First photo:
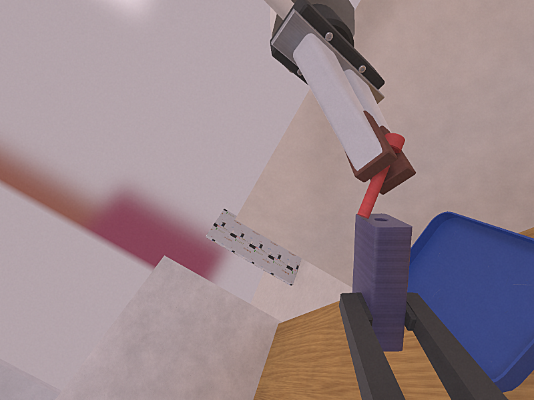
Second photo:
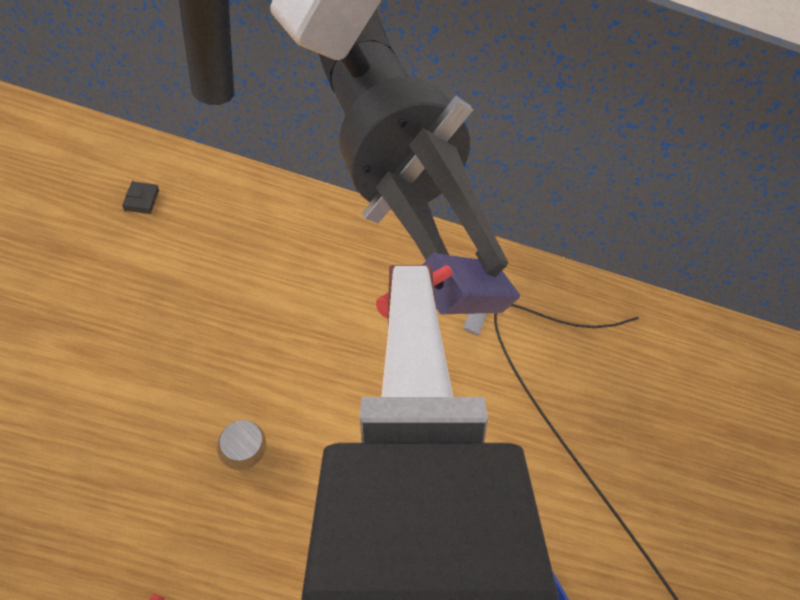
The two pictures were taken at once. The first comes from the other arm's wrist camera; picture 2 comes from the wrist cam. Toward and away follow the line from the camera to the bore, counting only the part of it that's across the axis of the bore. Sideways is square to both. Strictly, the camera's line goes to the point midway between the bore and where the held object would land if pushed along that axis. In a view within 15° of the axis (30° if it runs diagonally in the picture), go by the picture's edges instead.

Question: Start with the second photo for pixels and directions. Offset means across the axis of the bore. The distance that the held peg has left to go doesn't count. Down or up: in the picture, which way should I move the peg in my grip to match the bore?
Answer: down

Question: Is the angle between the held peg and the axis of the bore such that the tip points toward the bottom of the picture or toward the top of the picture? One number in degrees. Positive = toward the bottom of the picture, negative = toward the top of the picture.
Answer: -25

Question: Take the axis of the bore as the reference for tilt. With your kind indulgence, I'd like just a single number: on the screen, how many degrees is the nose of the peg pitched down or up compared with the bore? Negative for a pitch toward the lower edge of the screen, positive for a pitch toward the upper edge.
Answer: +25°

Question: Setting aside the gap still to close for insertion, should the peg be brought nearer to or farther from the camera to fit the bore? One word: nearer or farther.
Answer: farther

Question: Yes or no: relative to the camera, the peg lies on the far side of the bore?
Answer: No

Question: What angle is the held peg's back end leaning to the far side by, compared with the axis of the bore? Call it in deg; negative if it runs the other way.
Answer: 10

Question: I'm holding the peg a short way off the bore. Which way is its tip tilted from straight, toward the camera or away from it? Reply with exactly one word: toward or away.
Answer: toward
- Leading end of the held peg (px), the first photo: (362, 216)
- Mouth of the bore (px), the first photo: (381, 219)
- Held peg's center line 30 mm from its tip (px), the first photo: (388, 152)
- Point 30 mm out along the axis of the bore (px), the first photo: (385, 147)
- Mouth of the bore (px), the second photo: (438, 283)
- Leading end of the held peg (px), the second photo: (447, 271)
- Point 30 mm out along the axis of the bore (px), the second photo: (392, 281)
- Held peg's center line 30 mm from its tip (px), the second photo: (396, 300)
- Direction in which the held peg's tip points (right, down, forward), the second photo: [0.71, -0.41, 0.58]
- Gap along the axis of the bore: 1.5 mm
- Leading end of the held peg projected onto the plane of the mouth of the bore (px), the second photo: (449, 271)
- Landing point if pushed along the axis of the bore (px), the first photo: (362, 219)
